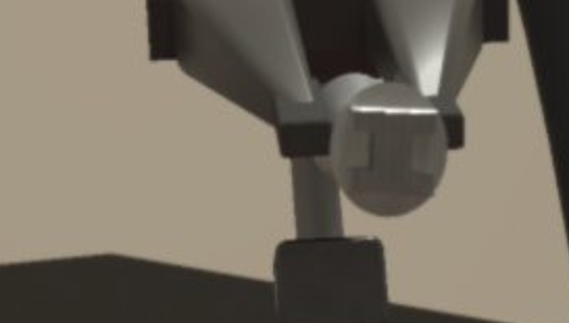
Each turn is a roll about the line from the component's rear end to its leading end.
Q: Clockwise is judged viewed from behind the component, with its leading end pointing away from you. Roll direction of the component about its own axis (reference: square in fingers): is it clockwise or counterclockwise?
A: Counterclockwise
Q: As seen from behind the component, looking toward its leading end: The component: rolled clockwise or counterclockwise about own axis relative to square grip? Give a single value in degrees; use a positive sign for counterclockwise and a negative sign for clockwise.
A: 5.4
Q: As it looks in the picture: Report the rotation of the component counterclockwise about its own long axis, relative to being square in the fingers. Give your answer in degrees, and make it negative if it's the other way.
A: -5.4
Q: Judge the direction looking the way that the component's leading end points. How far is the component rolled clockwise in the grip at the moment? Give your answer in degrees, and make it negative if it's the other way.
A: -5.4
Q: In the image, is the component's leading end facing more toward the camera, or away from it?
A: Toward
